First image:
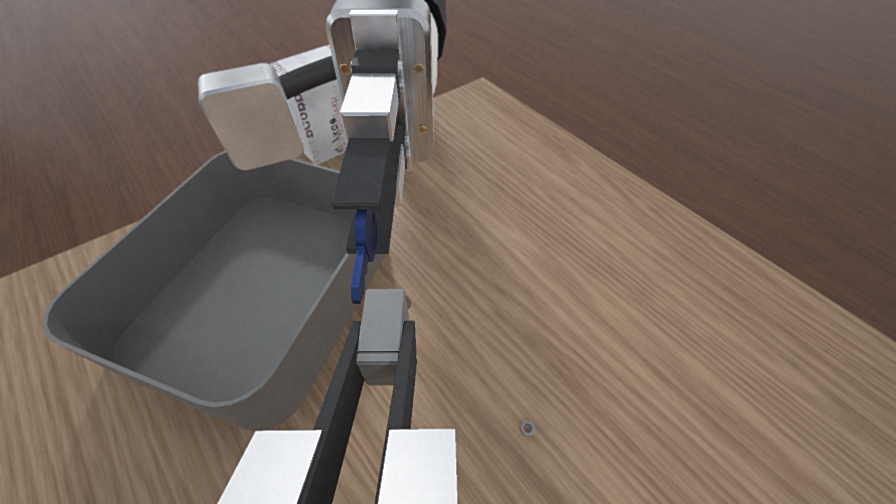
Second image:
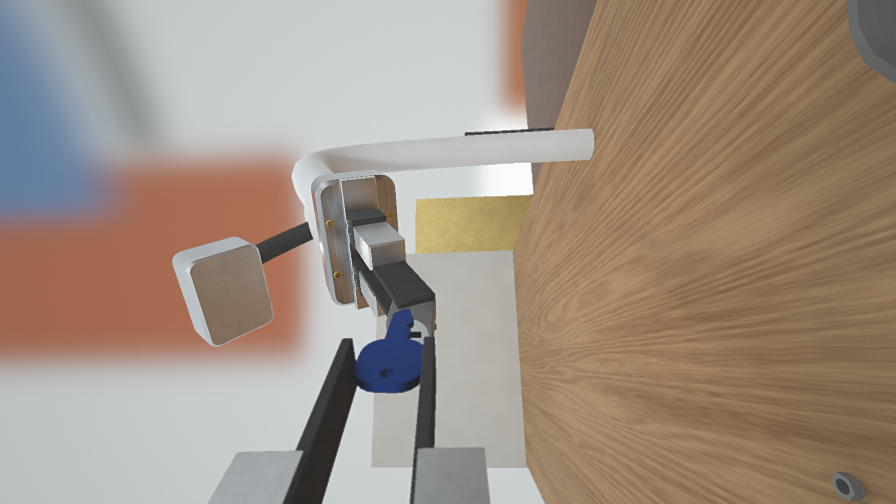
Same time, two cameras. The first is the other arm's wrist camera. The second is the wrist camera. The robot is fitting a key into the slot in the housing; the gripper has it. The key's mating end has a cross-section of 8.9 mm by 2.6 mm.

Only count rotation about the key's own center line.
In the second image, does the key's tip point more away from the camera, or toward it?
Away

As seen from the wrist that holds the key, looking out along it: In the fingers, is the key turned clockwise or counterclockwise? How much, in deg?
0°
